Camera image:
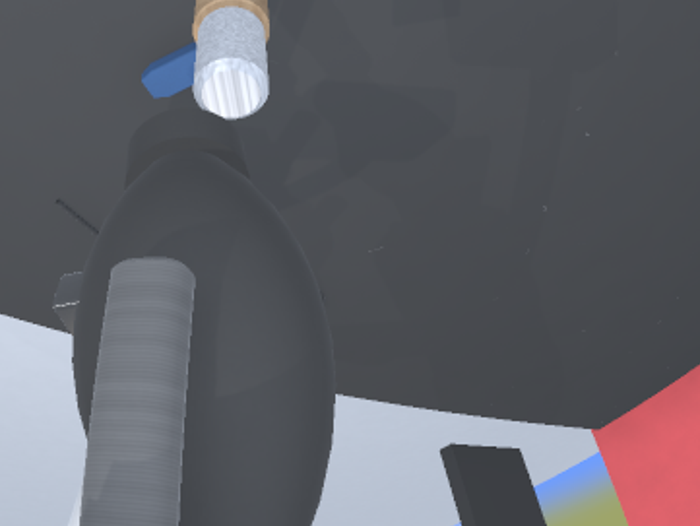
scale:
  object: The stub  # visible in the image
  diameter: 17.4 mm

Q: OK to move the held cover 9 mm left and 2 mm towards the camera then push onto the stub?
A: Not yet. That move goes the wrong way. Tilt the held cover's back end 5 degrees left and 3 degrees away from the camera, pivoting on its leading end. Move the held cover 9 mm right and 2 mm towards the camera. Then slide it straight on.
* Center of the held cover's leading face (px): (185, 155)
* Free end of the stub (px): (231, 94)
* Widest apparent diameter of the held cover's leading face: 117 px
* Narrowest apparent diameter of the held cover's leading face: 91 px
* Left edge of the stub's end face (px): (201, 93)
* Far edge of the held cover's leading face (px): (185, 198)
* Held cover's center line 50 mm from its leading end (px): (204, 369)
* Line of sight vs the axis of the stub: 36 degrees
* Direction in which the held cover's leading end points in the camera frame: [-0.17, -0.69, 0.71]
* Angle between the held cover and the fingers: 14 degrees
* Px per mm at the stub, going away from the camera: 3.6

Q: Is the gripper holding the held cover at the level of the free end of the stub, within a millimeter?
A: No
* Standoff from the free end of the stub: 19 mm
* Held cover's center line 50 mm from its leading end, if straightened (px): (173, 376)
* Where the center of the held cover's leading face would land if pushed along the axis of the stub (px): (189, 100)
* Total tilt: 6 degrees
